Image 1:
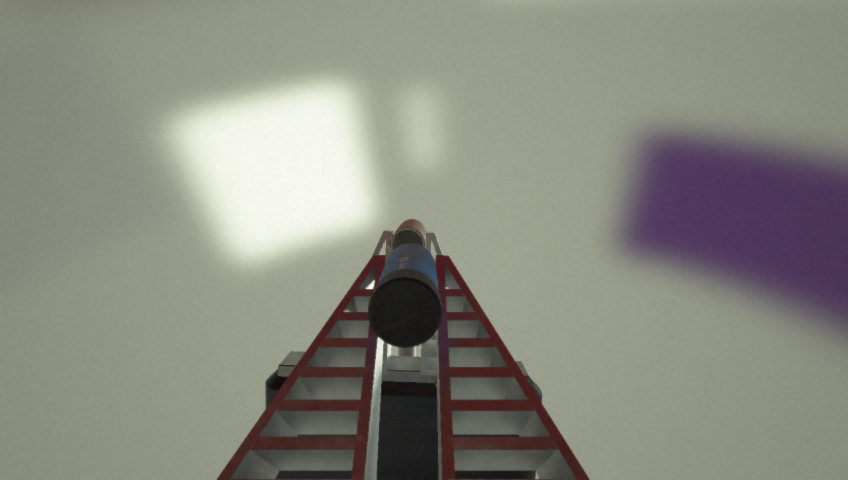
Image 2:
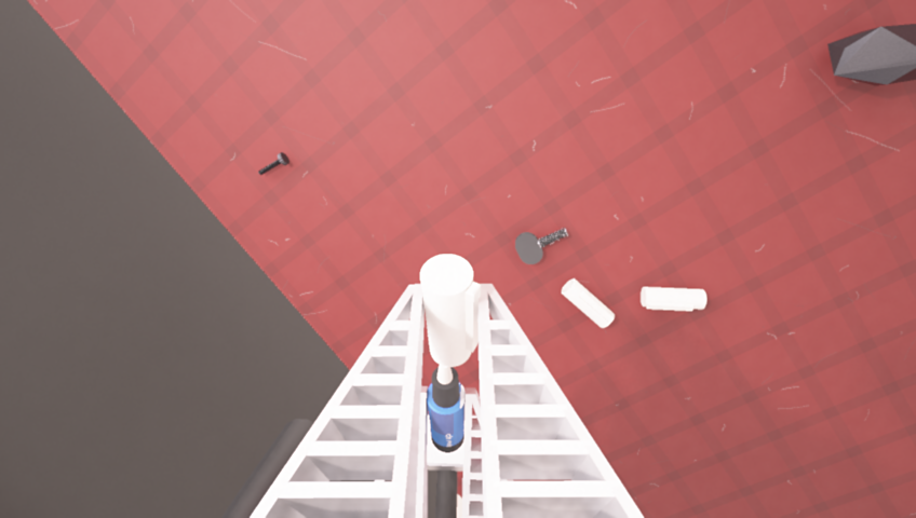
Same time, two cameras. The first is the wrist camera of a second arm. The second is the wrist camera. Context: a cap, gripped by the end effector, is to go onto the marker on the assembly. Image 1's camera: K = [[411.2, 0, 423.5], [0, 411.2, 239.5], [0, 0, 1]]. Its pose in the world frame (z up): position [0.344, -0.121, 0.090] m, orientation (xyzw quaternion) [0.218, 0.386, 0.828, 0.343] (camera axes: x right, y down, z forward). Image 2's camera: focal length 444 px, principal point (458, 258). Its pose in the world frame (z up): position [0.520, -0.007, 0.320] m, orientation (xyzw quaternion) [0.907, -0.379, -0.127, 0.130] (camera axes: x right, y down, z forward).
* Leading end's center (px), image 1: (407, 245)
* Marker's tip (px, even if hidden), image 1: (412, 251)
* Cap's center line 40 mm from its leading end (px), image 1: (411, 233)
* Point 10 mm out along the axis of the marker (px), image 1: (413, 246)
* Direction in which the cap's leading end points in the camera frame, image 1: [-0.02, 0.13, -0.99]
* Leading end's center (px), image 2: (451, 348)
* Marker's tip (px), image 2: (444, 363)
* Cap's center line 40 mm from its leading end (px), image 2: (446, 275)
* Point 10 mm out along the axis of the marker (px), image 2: (443, 348)
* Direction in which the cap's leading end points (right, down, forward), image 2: [0.02, 0.65, 0.76]
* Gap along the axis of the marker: 9.3 mm
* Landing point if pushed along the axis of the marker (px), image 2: (451, 362)
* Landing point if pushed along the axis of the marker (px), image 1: (406, 249)
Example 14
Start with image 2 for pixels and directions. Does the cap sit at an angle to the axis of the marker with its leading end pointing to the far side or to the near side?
Far side
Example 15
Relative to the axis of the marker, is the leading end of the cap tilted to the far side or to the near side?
Far side
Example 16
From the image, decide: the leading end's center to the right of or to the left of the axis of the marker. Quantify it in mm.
Right, 2.5 mm
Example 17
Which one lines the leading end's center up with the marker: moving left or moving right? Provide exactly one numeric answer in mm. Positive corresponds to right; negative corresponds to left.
-2.5
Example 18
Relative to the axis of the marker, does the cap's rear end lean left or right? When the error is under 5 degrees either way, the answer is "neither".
neither
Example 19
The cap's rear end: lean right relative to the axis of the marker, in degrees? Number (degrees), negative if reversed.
-1
